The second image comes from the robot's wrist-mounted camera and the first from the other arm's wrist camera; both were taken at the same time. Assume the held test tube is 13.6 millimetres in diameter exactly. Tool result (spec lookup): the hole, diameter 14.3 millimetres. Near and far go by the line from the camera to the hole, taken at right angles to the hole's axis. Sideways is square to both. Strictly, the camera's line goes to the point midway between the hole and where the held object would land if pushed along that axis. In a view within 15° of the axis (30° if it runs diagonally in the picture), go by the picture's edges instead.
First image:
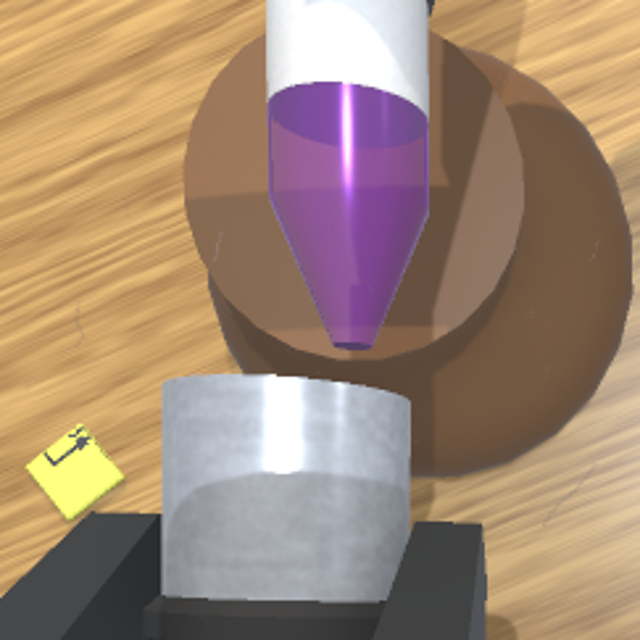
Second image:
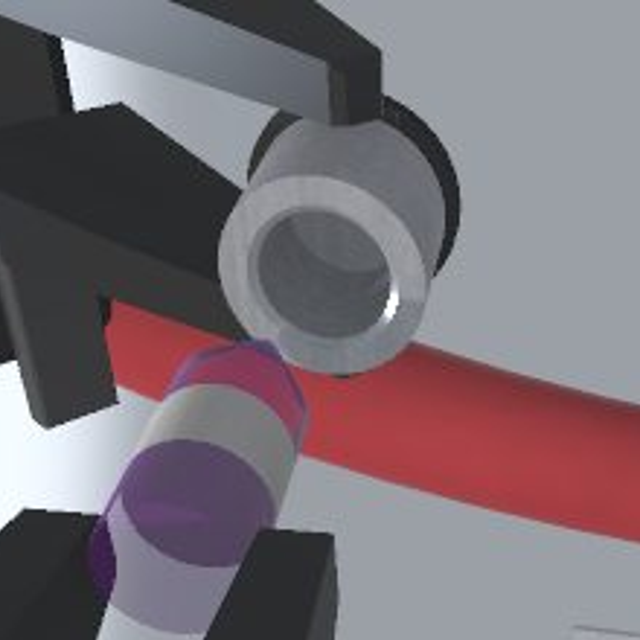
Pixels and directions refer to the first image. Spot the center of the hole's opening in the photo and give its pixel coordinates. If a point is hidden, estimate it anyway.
[290, 395]
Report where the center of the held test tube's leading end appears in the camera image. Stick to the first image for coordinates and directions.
[352, 346]
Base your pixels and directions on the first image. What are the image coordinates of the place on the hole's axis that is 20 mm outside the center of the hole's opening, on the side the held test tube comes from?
[292, 179]
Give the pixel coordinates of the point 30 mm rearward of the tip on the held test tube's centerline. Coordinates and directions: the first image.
[348, 2]
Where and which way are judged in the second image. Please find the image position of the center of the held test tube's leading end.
[263, 353]
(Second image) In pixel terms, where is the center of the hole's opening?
[323, 280]
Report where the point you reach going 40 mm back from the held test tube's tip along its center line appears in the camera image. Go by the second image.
[171, 571]
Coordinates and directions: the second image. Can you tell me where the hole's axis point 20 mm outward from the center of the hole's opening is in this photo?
[285, 373]
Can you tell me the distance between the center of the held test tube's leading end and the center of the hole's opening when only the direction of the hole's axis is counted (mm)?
4 mm
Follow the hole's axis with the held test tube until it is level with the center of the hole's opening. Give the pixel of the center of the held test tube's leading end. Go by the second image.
[270, 337]
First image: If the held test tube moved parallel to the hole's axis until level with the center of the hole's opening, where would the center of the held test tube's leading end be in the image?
[352, 387]
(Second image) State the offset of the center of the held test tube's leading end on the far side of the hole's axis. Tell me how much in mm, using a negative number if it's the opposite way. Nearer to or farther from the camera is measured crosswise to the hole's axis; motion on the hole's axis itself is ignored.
9
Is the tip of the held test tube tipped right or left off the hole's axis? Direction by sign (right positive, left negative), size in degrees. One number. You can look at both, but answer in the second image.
-0.3
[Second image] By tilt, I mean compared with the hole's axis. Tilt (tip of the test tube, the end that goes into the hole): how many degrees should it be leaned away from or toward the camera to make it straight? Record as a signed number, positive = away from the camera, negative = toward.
-2.0°
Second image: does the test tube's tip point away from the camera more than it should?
yes
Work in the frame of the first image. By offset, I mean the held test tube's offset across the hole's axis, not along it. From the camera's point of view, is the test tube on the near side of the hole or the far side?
The near side.
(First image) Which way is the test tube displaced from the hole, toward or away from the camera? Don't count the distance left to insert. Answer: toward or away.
toward
